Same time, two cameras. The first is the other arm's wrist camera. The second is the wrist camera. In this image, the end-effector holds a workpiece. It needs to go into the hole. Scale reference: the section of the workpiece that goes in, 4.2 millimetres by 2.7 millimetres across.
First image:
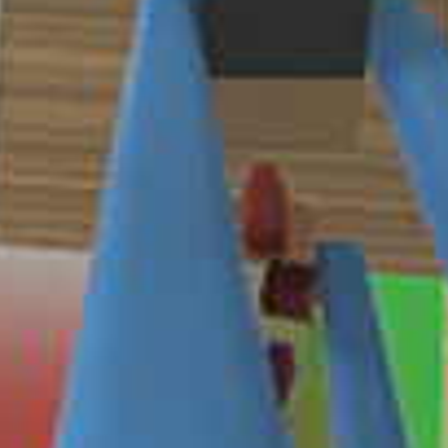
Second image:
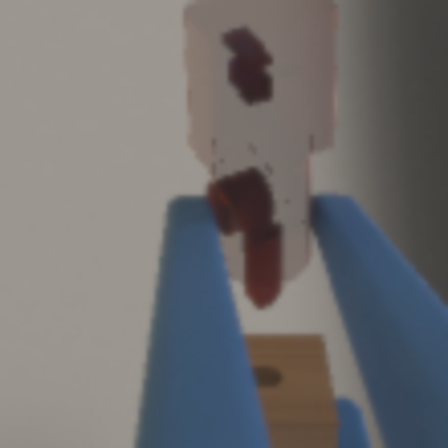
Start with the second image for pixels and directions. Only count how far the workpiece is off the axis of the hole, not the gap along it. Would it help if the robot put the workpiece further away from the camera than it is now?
No
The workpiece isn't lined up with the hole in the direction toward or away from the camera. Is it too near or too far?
Too far
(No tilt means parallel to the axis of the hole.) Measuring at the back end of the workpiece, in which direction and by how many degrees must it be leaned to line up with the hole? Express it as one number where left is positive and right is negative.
-4°
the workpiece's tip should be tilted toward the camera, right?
yes
